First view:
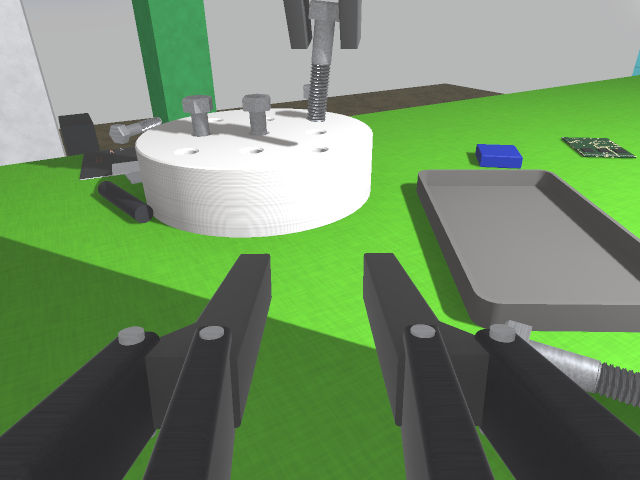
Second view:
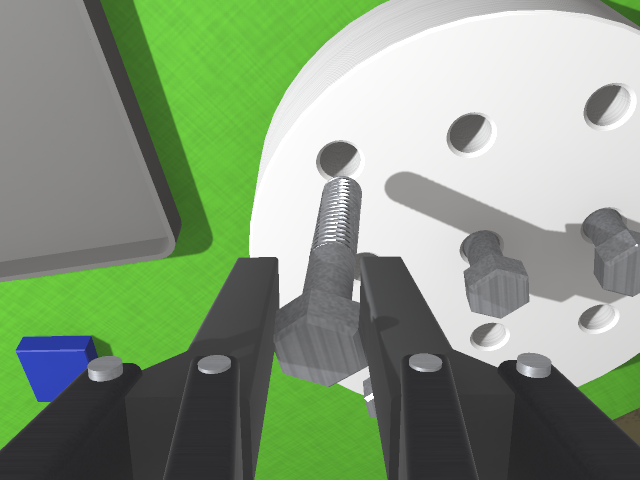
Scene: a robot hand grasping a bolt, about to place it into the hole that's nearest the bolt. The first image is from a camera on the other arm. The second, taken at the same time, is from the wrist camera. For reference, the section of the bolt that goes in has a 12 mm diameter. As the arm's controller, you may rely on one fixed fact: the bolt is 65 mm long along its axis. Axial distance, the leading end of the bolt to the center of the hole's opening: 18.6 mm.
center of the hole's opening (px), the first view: x=316, y=149
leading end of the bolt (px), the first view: x=315, y=119
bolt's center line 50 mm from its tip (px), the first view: x=323, y=32
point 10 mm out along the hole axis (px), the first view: x=316, y=133
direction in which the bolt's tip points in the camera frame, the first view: [-0.10, 0.87, 0.48]
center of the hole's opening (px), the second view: x=340, y=162
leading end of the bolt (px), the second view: x=342, y=192
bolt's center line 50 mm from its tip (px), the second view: x=325, y=306
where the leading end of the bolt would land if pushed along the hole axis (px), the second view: x=340, y=162
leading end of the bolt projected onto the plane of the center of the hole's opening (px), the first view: x=316, y=149

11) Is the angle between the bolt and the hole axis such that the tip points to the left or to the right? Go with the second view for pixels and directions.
right

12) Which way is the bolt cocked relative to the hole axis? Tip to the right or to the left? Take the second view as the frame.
right

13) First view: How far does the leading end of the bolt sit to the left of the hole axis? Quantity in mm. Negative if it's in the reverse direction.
0.0
